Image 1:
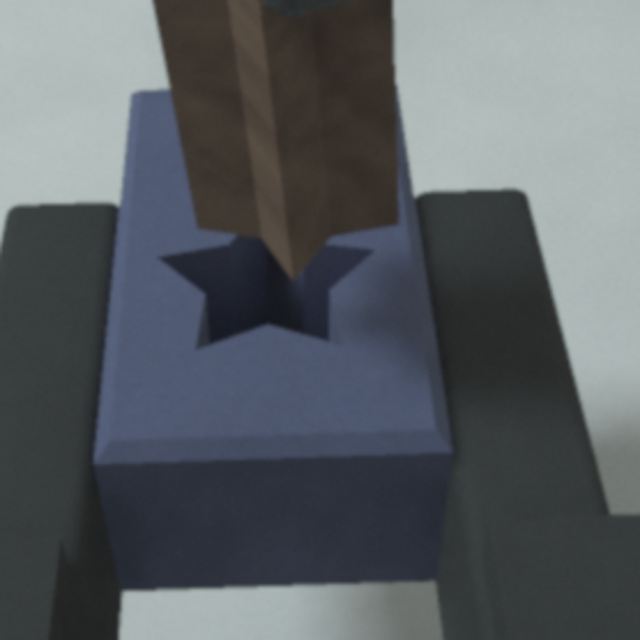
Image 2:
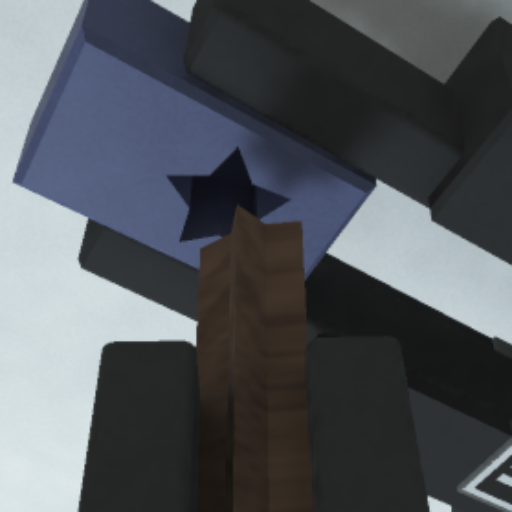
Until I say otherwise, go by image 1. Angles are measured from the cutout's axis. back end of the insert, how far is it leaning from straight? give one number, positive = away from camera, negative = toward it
-3°

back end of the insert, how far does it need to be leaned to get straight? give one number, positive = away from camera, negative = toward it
+3°

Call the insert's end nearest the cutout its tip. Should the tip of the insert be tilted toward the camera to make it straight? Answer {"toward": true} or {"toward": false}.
{"toward": true}

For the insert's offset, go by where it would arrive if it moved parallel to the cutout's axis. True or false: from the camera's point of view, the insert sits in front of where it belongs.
True

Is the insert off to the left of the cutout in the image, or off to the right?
It's off to the right.

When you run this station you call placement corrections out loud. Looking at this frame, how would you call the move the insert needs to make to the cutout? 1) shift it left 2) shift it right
1

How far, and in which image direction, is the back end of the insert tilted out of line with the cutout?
4° to the left
